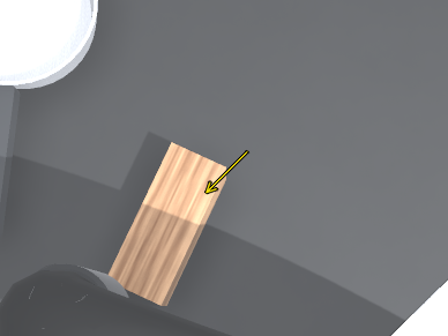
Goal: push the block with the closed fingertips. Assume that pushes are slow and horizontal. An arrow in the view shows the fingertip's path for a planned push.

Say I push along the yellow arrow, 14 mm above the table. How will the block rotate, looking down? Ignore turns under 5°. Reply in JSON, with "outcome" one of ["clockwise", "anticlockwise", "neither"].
{"outcome": "neither"}
